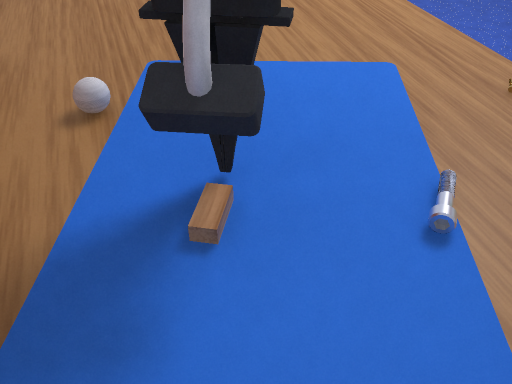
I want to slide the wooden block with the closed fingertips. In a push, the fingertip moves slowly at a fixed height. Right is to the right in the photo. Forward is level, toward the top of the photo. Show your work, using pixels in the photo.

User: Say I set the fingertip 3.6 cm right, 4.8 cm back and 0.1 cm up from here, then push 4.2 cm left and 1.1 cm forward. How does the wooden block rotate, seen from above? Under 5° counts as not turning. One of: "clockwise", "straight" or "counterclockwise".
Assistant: Center of mass: (212, 212)
Path: (272, 208) to (215, 199)
Looking along the push, its line passes 1.5 cm right of the center of mass.
Pushing on the right turns it counterclockwise.
Answer: counterclockwise
